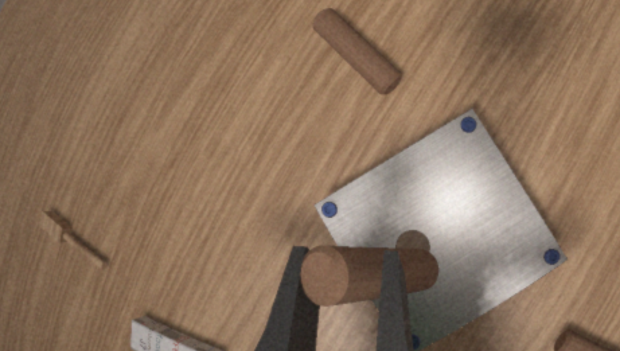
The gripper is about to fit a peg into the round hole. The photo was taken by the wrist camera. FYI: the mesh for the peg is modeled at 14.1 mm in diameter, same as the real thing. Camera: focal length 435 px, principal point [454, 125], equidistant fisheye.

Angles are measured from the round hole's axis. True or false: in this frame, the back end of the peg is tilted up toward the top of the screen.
True

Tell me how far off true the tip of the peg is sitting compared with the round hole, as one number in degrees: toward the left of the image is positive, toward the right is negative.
-22°

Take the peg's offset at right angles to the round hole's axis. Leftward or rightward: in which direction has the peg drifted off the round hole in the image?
Rightward

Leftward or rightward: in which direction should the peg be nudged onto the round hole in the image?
Leftward

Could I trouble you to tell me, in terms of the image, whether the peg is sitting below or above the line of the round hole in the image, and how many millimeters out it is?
Below, 3.6 mm

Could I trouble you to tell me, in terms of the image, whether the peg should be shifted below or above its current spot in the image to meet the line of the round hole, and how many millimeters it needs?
Above, 3.6 mm
